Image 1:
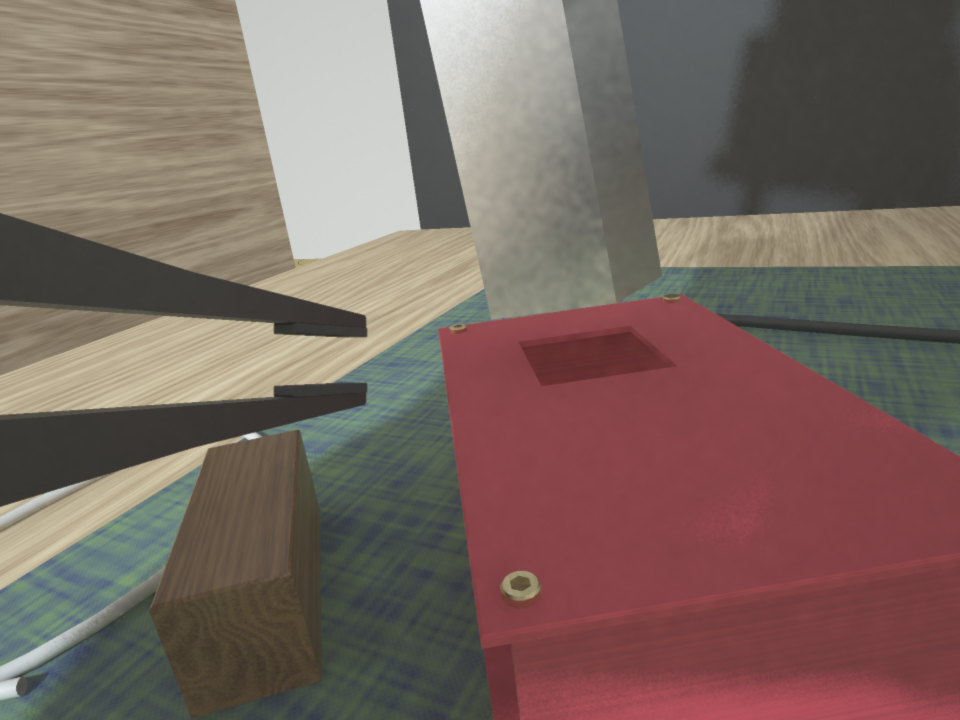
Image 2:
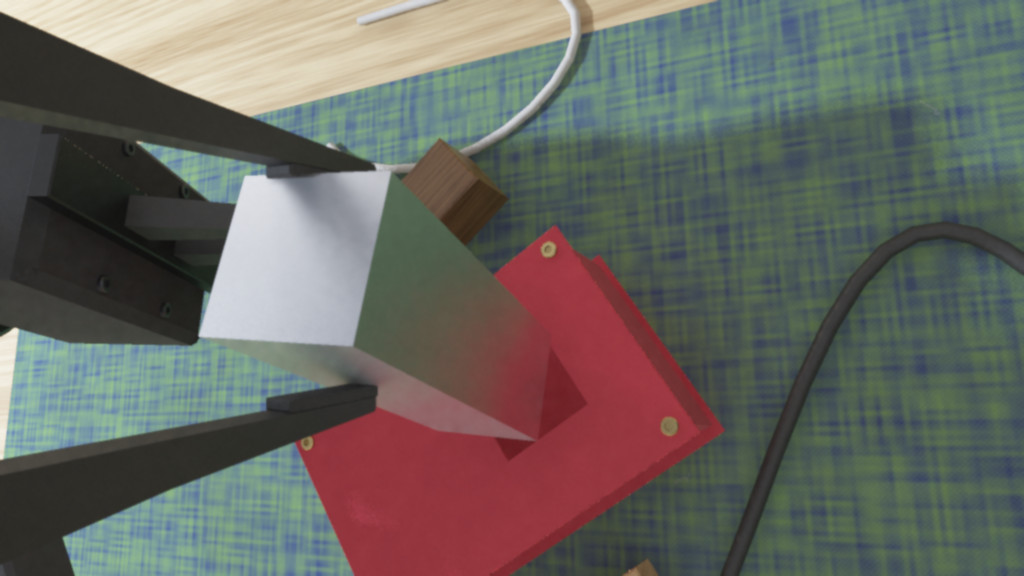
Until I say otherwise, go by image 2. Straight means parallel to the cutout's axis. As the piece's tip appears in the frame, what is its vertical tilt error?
Tip tilted down
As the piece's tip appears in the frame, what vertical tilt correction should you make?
Tip tilted up
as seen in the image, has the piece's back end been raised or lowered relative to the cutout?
it's been raised.
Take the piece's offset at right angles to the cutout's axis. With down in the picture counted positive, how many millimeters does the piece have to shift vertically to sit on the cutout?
1.3 mm
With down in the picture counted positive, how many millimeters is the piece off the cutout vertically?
-1.3 mm
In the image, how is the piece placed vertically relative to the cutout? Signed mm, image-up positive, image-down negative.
+1.3 mm
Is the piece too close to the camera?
No.
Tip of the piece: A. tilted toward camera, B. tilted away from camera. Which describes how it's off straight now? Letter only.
B
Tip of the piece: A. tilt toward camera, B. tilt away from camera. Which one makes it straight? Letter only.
A
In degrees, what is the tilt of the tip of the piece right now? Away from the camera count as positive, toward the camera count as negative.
+4°
